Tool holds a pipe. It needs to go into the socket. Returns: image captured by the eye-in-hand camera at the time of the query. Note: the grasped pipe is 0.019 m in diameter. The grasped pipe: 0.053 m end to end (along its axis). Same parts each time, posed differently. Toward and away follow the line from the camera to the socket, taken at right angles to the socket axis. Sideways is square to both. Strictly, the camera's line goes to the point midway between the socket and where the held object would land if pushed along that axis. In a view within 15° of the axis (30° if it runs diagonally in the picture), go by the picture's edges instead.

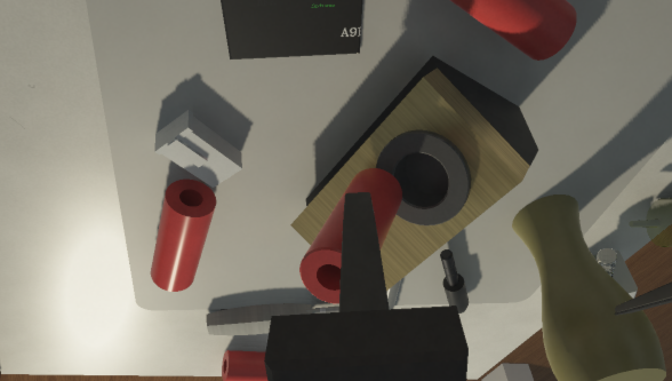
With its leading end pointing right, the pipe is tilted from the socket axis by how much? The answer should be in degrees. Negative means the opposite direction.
-9
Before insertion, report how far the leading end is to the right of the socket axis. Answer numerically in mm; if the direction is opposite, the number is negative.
-8
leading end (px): (375, 193)
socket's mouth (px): (420, 181)

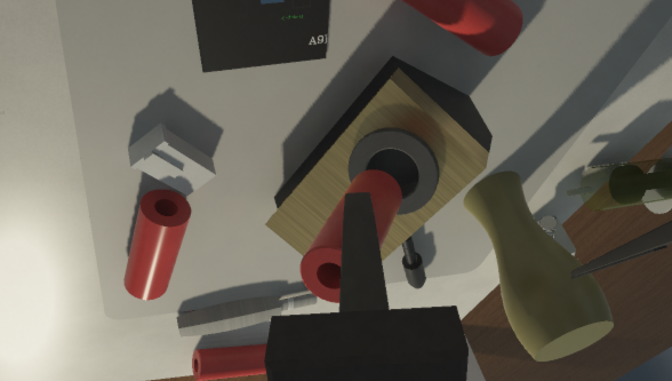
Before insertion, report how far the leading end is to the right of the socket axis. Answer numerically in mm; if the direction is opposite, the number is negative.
-2
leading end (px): (375, 194)
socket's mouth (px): (392, 174)

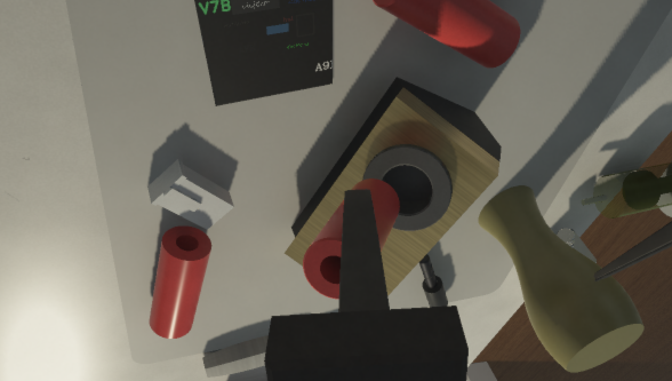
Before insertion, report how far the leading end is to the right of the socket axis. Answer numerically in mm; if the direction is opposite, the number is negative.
-8
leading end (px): (373, 204)
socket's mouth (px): (405, 190)

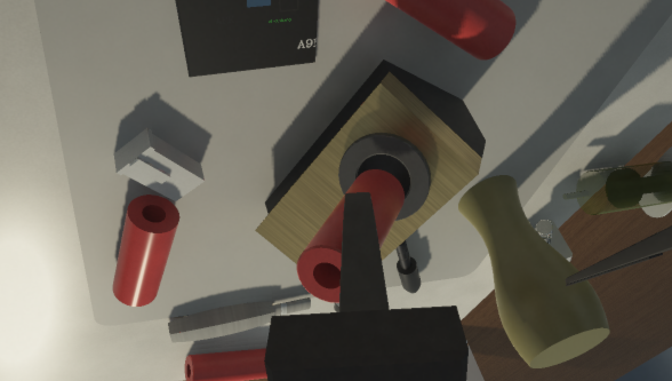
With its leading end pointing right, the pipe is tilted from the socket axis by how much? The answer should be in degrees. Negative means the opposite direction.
2
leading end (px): (378, 194)
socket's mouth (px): (383, 180)

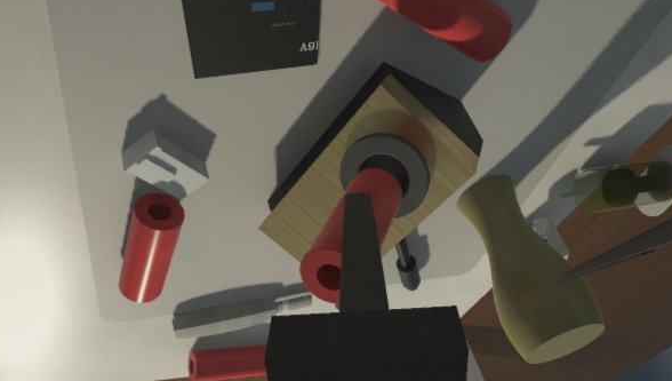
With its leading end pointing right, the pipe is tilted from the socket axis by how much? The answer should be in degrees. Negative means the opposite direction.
0
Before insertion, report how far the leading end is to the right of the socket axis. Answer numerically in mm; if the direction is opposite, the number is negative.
0
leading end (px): (375, 193)
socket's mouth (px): (383, 179)

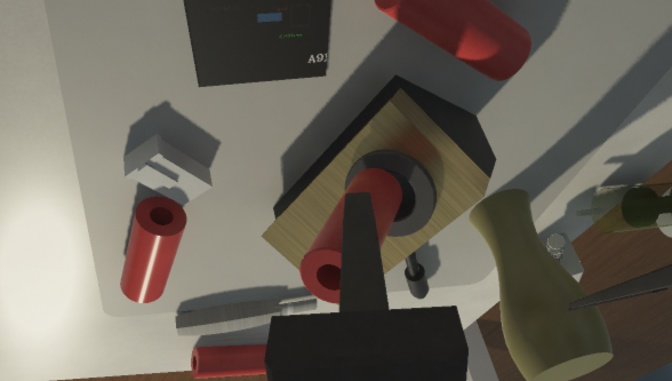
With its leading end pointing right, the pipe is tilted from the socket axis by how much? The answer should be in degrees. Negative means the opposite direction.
-3
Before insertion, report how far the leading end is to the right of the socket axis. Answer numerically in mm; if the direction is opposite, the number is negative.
-5
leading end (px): (375, 193)
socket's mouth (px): (388, 196)

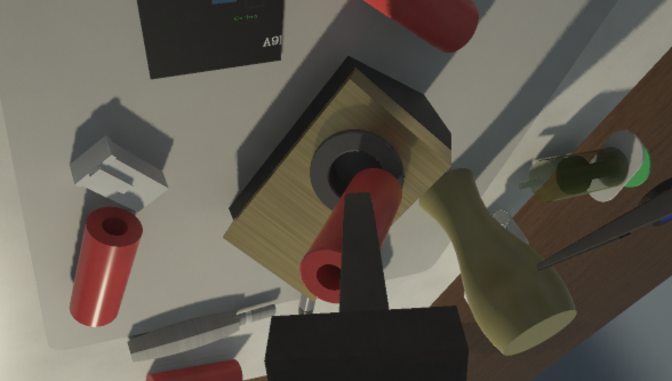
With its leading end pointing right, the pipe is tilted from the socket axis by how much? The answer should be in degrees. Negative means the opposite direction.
7
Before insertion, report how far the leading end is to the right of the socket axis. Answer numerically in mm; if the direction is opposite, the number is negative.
8
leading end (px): (375, 193)
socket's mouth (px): (356, 177)

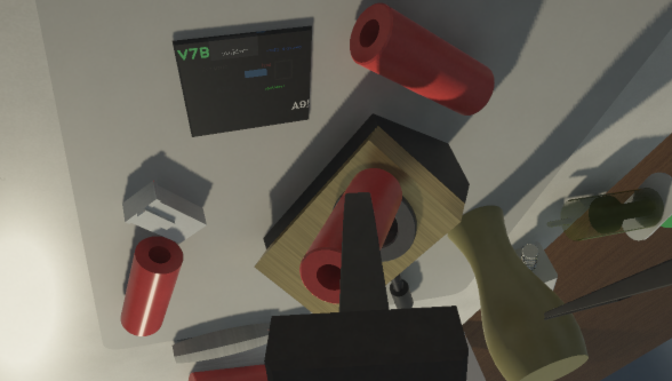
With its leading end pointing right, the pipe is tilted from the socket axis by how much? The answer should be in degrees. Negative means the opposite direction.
0
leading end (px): (375, 193)
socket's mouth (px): (372, 226)
